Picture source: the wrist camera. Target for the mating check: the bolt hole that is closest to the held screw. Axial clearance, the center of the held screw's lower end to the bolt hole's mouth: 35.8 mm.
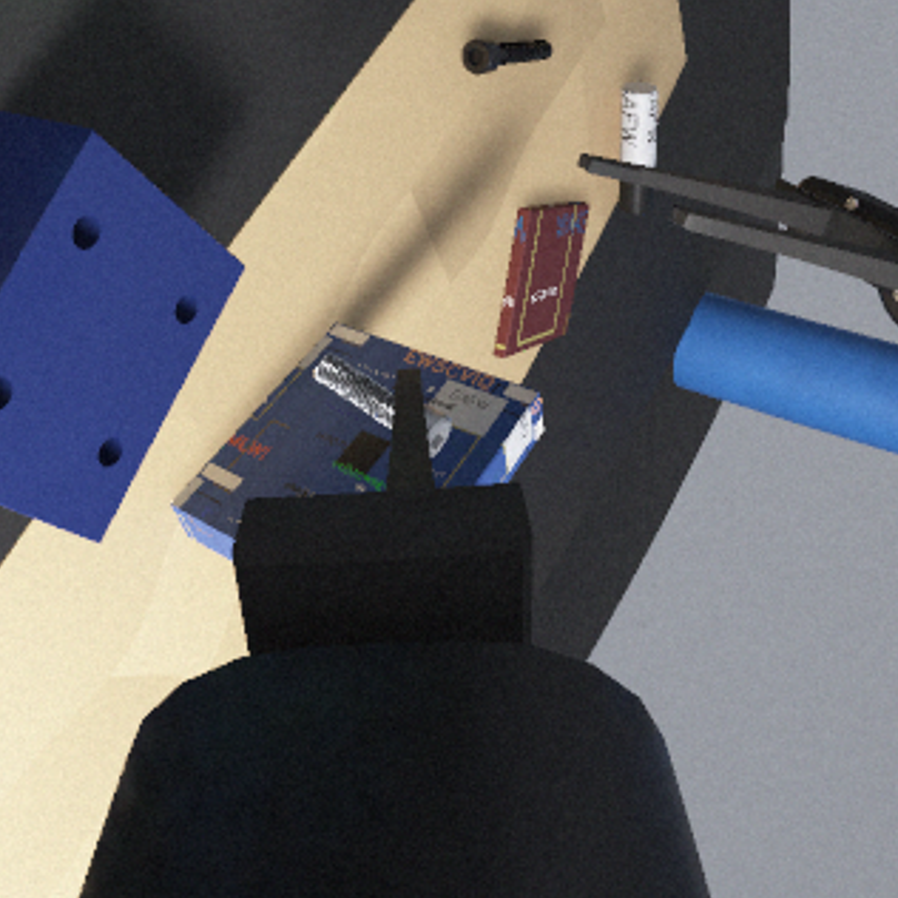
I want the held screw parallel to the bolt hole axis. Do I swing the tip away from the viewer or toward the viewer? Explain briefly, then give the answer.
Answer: If it were straight, the held screw would be seen about 56° from end-on
It's seen about 63° from end-on
Its tail end leans 63 - 56 = 7° away from the viewer, so its tip points toward the viewer
Answer: away
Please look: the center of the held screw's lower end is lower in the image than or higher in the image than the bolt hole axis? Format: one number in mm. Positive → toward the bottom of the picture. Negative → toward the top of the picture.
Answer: +1.0
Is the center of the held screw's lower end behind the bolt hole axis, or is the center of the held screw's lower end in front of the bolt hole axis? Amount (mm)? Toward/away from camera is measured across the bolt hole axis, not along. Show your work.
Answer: Tip at (324, 365), bolt hole at (186, 308)
Gap along the axis ≈ 35.8 mm
Pushed straight in, it lands at (191, 315)
Its miss has a component of 7.4 px away from the viewer
Scale that way ≈ 3.19 px/mm
Offset = 7.4 / 3.19 = 2.3 mm
Answer: behind, 2.3 mm
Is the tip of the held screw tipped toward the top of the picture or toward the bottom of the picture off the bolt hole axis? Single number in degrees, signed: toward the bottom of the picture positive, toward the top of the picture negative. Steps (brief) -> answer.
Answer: Tip at (324, 365)
20 mm back along its center line: (406, 420)
If it were straight, that would be at (411, 398)
The difference has a component of 22.5 px toward the bottom of the picture
At about 5.6 px/mm, that's 22.5 / 5.6 = 4.0 mm
Its tail end leans asin(4.0 / 20) = 12° that way, so its tip points toward the top of the picture
Answer: -12
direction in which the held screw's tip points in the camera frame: [-0.73, -0.47, 0.50]
